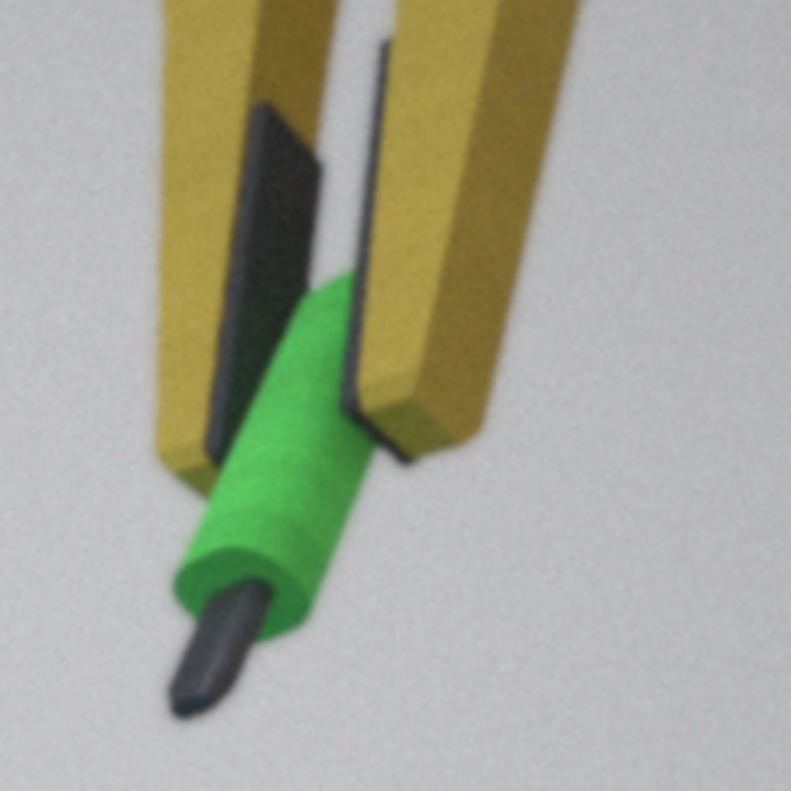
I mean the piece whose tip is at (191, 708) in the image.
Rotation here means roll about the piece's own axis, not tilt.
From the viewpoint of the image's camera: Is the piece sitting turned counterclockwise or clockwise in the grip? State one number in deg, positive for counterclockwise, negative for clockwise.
+12
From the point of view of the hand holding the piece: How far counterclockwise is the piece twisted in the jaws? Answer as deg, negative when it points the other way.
-12
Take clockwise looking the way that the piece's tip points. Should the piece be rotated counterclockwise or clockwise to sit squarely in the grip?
Counterclockwise
